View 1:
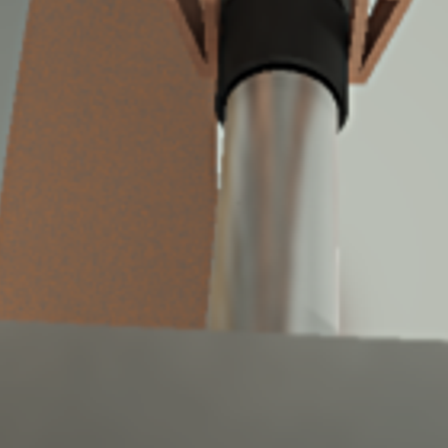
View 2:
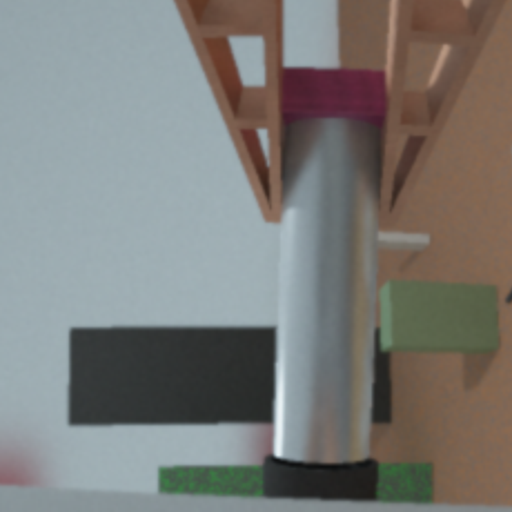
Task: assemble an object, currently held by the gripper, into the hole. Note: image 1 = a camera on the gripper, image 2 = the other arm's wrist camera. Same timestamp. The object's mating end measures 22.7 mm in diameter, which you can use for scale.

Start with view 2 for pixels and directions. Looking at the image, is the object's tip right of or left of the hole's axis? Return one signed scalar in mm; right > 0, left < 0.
0.0
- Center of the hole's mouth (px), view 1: (281, 107)
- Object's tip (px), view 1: (281, 112)
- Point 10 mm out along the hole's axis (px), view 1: (280, 141)
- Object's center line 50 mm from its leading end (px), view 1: (273, 310)
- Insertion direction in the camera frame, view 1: [0.05, -0.78, 0.62]
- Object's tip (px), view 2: (321, 453)
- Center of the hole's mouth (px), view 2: (321, 460)
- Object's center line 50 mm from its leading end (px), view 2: (329, 243)
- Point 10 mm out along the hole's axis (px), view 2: (322, 418)
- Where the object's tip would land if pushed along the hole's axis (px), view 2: (321, 460)
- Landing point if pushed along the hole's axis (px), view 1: (281, 107)
